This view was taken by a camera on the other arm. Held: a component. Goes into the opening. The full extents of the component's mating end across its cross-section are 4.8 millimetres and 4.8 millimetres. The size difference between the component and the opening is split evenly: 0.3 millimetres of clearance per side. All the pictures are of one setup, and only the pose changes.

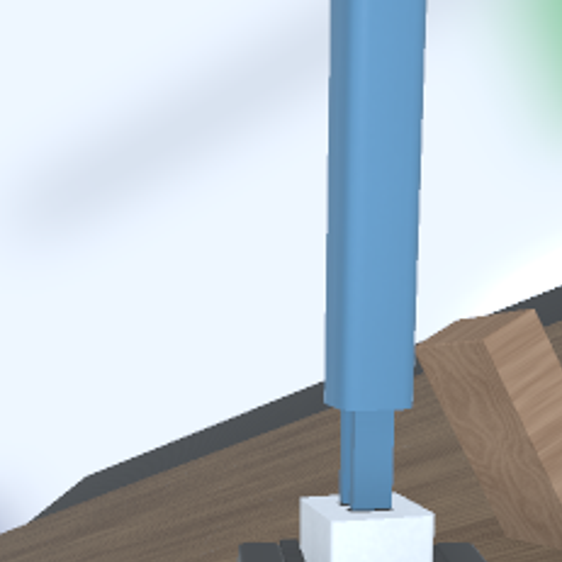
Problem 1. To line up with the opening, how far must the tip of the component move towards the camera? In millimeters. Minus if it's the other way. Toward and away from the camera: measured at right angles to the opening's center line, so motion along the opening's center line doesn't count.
0.0
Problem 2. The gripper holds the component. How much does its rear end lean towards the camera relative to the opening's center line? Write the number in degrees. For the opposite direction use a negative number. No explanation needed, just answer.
0
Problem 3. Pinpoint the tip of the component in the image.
[365, 504]
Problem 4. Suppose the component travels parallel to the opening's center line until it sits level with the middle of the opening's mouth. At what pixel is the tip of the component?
[365, 506]
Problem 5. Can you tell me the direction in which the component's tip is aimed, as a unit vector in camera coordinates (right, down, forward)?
[0.01, 0.98, 0.21]

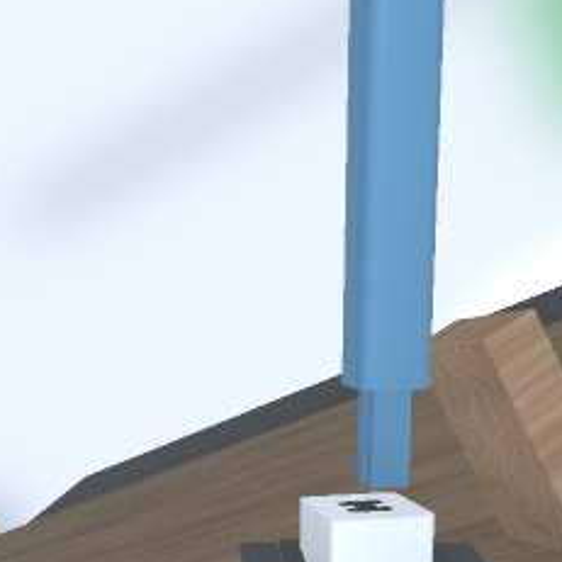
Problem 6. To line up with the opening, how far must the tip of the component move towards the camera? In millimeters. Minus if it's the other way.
2.8
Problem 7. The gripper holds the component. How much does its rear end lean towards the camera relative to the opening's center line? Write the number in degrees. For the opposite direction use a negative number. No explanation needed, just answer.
0
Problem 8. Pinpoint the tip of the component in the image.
[382, 484]
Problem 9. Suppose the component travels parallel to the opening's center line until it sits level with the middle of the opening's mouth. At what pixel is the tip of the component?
[381, 501]
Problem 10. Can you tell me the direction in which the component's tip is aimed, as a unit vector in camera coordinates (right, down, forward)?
[0.01, 0.98, 0.21]

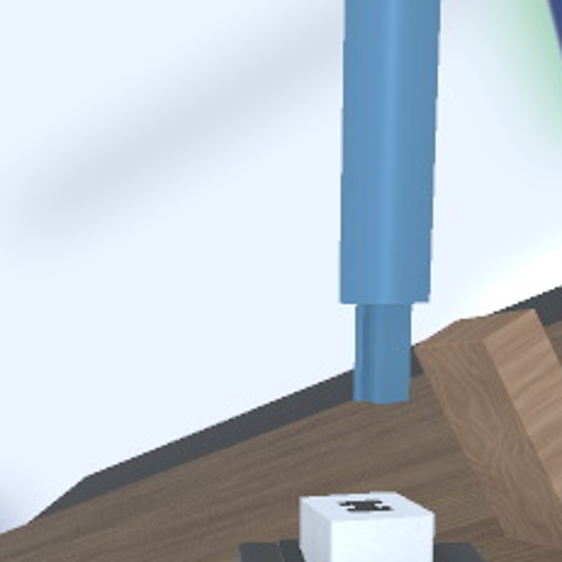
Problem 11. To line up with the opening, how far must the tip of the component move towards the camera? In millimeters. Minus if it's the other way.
8.2
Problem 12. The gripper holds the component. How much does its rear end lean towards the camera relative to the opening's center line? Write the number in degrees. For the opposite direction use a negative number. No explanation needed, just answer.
0
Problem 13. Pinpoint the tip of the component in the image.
[381, 400]
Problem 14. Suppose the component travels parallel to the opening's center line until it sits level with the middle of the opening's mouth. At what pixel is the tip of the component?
[378, 491]
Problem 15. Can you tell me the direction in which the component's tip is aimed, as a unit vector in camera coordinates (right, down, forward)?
[0.01, 0.98, 0.21]

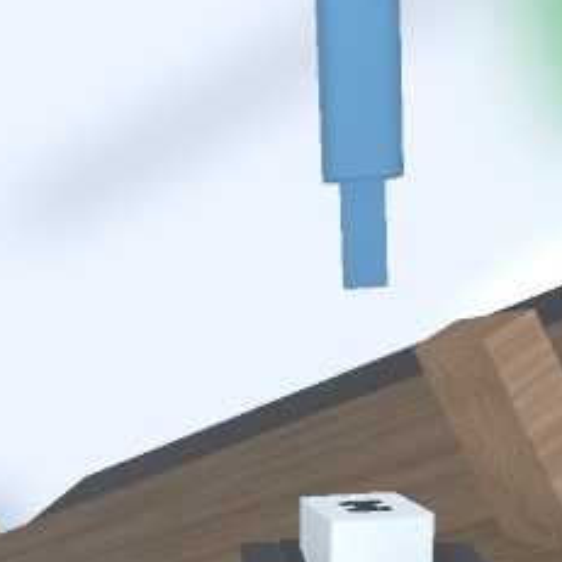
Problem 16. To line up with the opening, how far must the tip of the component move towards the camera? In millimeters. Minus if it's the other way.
1.7
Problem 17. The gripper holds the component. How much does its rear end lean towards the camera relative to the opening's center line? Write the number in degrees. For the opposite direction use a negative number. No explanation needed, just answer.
1
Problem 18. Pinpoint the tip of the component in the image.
[365, 287]
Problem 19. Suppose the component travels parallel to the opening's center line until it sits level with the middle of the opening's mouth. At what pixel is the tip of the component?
[359, 502]
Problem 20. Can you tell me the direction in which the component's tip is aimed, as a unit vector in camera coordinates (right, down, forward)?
[0.07, 0.97, 0.22]

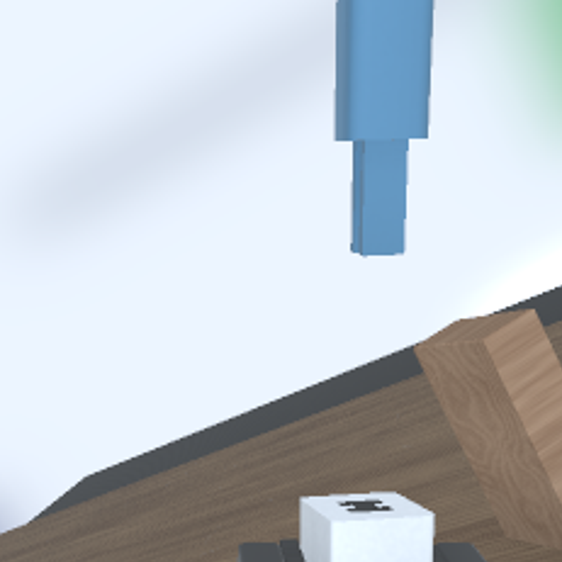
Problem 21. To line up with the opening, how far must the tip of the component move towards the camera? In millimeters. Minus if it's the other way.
-1.5
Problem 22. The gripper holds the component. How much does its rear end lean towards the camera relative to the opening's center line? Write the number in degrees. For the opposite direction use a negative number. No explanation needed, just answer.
6
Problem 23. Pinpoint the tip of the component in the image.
[377, 253]
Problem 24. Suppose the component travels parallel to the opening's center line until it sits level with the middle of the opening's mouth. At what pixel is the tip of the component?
[370, 509]
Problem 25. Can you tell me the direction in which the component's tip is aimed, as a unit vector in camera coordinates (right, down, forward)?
[0.03, 0.95, 0.31]

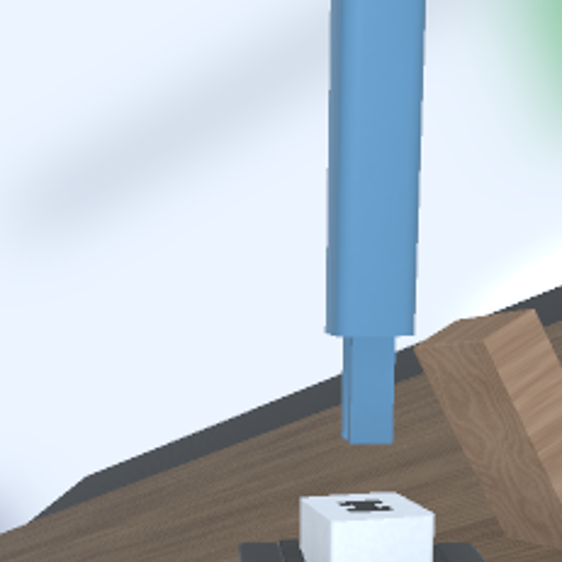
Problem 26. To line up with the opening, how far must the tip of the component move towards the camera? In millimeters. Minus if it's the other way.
-4.4
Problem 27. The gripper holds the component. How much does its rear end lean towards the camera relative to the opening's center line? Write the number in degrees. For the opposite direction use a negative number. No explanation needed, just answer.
0
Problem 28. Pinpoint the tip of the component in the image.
[366, 440]
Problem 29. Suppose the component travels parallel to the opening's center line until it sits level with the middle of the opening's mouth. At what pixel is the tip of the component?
[364, 514]
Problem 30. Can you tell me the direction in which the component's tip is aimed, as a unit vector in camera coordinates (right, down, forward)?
[0.01, 0.98, 0.21]

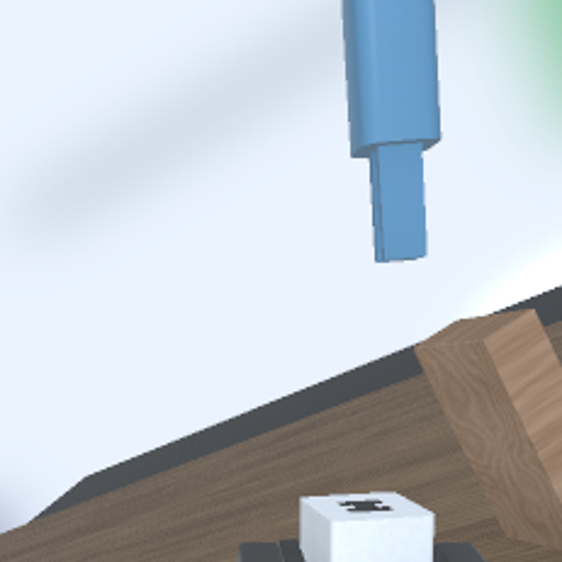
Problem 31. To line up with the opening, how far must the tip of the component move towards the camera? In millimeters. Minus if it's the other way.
-1.4
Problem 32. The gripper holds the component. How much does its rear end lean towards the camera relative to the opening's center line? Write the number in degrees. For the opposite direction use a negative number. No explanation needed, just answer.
-3
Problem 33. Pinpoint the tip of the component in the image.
[400, 259]
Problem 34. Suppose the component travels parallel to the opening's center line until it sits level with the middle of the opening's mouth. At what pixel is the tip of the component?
[393, 509]
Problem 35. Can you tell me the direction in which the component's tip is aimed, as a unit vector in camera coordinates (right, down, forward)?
[0.09, 0.99, 0.14]

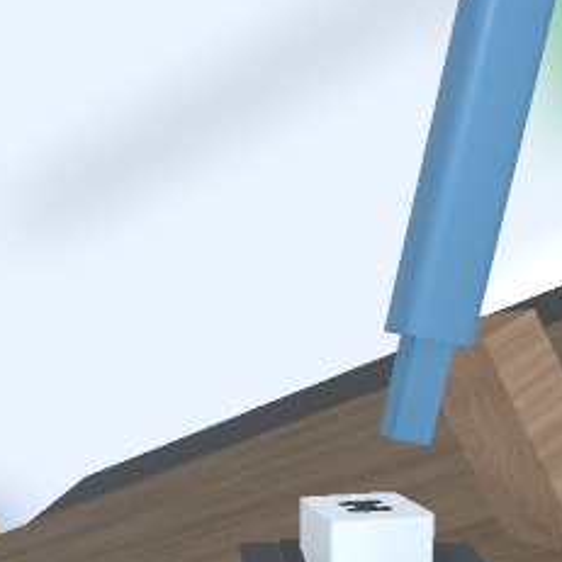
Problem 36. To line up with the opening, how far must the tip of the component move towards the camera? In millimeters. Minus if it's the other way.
2.1
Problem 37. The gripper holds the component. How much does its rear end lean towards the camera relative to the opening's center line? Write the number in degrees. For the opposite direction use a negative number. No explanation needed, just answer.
-5
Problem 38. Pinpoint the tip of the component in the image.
[403, 439]
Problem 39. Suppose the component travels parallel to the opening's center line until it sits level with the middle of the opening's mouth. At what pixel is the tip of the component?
[401, 503]
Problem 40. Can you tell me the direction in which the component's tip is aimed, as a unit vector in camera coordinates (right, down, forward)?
[-0.19, 0.97, 0.17]
